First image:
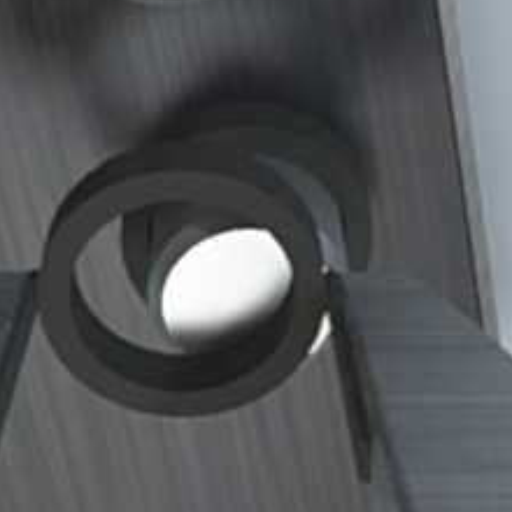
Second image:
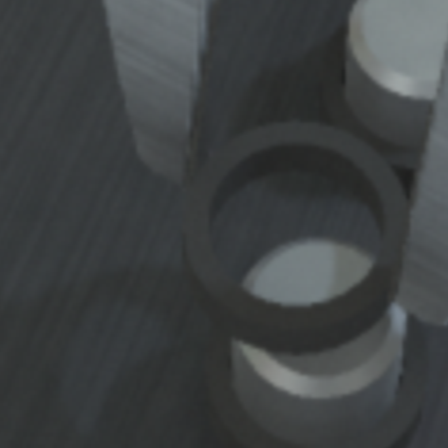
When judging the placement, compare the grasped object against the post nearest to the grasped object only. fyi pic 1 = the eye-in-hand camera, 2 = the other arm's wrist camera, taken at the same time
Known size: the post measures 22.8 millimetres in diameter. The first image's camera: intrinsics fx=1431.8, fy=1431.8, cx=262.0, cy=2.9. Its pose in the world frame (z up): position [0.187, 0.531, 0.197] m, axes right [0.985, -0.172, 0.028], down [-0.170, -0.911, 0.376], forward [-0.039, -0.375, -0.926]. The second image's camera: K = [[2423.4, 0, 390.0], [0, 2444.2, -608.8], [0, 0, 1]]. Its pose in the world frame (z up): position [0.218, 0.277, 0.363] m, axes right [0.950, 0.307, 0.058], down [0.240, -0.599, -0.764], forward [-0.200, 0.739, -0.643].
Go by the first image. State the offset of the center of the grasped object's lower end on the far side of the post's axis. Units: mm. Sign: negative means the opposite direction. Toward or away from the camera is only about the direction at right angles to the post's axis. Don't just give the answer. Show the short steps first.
The first image: leading end at [183, 263], post at [249, 305]
The second image: leading end at [295, 249], post at [321, 308]
Let g be the gap along the axis, d the offset away from the first image's camera, and s the offset to the right in the first image
s ≈ -7.3 mm
In the first image it looks -4.7 mm out along the axis: 0.56 g + 0.83 d + 0.03 s = -4.7
In the second image it looks 7.2 mm out along the axis: 0.49 g - 0.78 d - 0.38 s = 7.2
Solving: g = 0.2 mm, d = -5.5 mm
Answer: -5.5
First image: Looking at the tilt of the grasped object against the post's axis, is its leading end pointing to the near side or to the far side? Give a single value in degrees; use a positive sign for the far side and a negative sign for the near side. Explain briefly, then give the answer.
Leading end at [183, 263]
10 mm back along its center line: [181, 316]
If it were straight, that would be at [181, 316]
The difference has a component of 0.1 px to the near side
At about 8.19 px/mm, that's 0.1 / 8.19 = 0.0 mm
Its back end leans asin(0.0 / 10) = 0° that way
Answer: 0
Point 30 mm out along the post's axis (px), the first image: [256, 491]
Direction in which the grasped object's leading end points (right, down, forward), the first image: [-0.03, -0.38, 0.93]
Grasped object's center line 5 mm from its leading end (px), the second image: [296, 229]
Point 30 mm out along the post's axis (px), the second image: [330, 182]
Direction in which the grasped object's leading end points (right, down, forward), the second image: [-0.06, 0.76, 0.64]
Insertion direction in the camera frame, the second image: [-0.06, 0.76, 0.64]
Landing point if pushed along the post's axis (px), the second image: [295, 249]
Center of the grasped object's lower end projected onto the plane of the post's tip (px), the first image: [183, 262]
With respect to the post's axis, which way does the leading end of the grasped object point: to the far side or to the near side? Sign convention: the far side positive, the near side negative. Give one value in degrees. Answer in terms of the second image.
0
